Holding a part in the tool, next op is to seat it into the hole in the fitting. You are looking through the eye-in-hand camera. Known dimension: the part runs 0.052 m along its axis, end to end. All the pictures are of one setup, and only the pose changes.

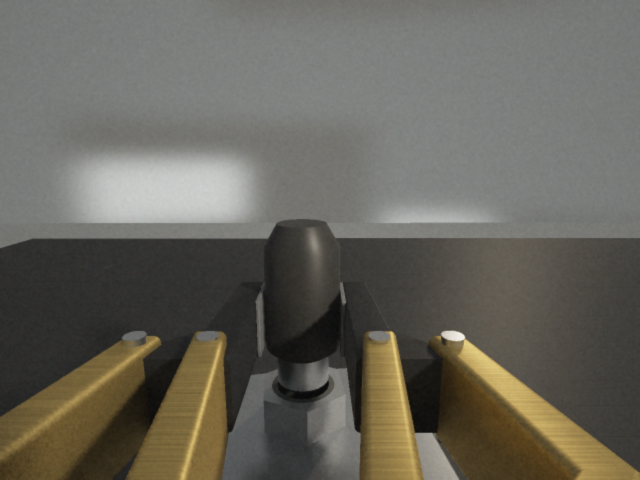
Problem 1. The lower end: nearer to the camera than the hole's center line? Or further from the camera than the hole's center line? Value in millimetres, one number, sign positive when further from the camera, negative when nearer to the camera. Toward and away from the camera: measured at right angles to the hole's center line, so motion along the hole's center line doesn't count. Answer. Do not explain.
0.0
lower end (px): (303, 383)
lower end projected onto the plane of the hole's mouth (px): (303, 383)

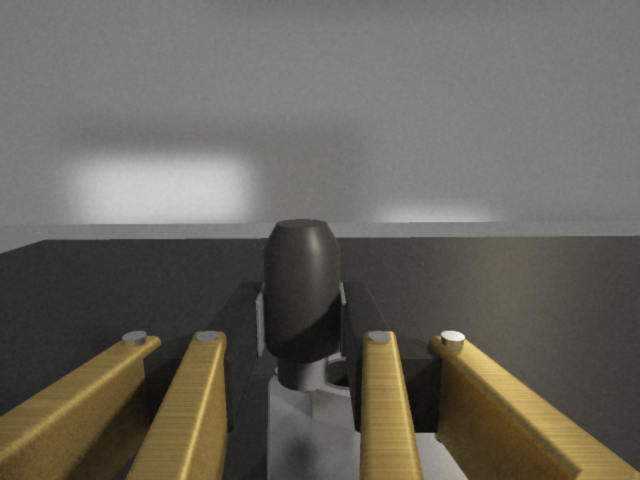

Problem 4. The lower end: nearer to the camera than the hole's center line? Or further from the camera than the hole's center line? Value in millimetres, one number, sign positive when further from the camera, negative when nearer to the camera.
-8.2
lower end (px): (303, 383)
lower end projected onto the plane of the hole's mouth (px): (303, 386)

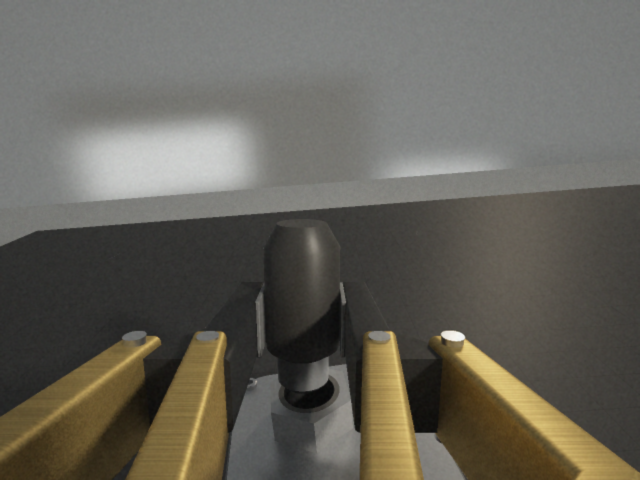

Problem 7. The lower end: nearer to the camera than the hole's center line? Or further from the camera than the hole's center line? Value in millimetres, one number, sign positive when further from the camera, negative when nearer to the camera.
-0.6
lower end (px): (303, 383)
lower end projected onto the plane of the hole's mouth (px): (304, 392)
